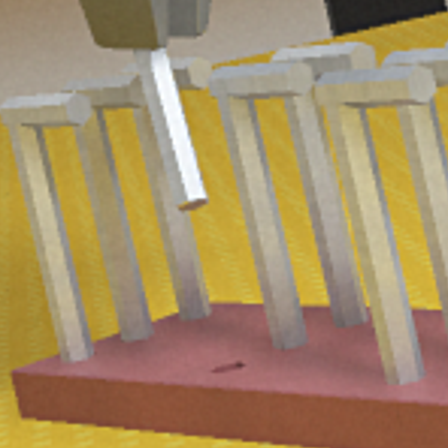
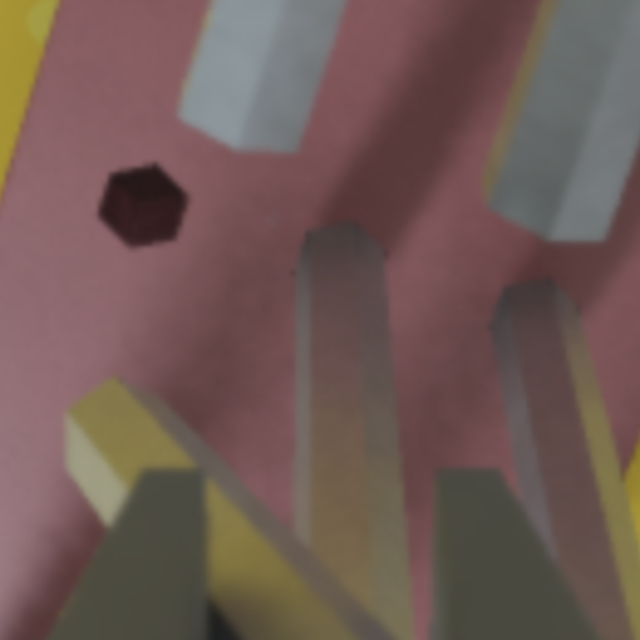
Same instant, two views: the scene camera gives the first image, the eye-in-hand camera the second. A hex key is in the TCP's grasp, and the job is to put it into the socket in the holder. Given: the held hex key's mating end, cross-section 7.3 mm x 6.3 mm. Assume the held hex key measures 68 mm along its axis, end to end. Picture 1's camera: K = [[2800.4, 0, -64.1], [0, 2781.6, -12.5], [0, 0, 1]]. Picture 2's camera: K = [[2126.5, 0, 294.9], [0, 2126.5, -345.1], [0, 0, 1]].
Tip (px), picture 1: (192, 206)
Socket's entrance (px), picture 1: (228, 367)
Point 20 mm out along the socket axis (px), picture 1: (206, 272)
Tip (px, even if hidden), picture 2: (113, 432)
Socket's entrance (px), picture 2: (143, 206)
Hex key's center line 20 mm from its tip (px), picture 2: (187, 521)
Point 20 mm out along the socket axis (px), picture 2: (122, 330)
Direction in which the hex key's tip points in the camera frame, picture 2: [-0.29, 0.10, 0.95]
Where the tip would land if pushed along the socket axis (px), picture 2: (151, 203)
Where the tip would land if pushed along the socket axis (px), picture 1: (229, 366)
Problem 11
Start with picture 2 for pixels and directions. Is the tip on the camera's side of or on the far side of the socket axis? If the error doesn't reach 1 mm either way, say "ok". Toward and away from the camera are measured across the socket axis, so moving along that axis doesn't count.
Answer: ok
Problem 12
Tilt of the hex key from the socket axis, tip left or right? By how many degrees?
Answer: 14° left
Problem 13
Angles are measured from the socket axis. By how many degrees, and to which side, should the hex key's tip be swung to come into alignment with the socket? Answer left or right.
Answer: 14 degrees, right
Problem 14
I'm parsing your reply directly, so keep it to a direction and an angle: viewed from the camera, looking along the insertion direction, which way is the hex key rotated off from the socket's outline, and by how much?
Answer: counterclockwise 17°
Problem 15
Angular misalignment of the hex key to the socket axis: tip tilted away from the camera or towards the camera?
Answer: Away
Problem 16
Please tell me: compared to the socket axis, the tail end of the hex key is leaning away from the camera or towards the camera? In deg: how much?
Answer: 19° towards
